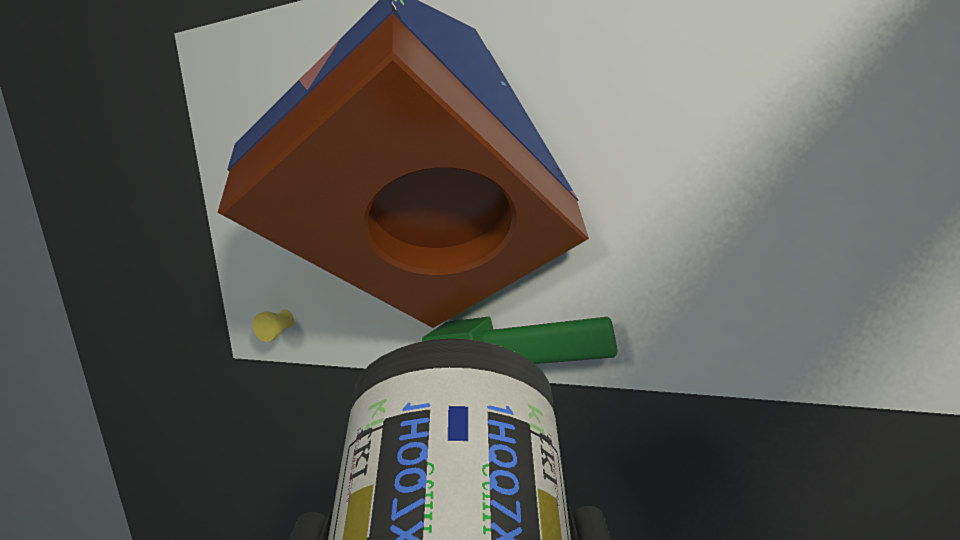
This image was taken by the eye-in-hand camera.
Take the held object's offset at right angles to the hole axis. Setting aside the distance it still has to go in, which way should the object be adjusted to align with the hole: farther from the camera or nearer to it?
Farther
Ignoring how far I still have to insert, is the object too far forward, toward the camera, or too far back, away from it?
It's too far forward.
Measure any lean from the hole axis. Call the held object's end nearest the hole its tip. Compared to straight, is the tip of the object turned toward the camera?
No
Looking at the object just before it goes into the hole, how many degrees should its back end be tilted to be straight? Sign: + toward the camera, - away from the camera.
-6.1°
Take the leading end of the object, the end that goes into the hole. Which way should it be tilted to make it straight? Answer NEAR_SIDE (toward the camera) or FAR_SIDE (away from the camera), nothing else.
NEAR_SIDE
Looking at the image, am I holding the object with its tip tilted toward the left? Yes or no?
No
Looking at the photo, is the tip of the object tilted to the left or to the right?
To the right.
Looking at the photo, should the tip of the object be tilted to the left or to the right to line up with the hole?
To the left.
